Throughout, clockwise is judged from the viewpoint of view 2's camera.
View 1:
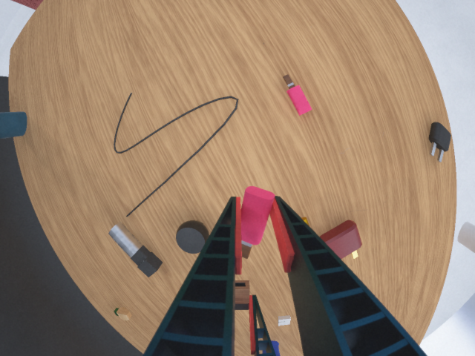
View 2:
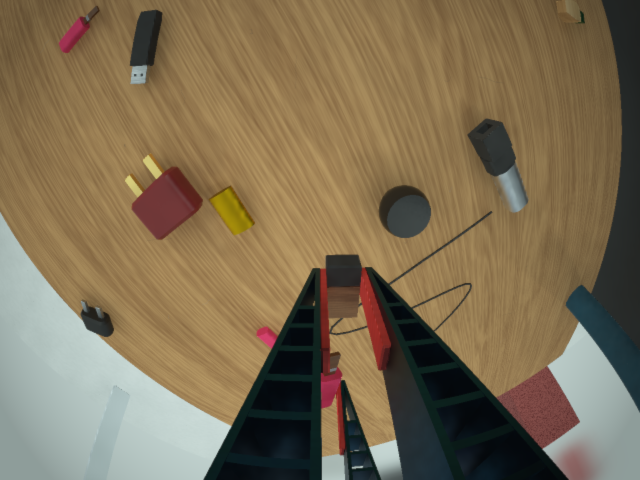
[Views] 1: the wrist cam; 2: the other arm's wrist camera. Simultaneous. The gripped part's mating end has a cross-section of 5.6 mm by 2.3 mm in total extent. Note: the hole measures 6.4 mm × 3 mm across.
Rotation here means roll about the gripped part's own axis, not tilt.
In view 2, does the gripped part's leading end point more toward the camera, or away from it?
toward
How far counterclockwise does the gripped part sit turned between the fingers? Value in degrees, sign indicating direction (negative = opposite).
24
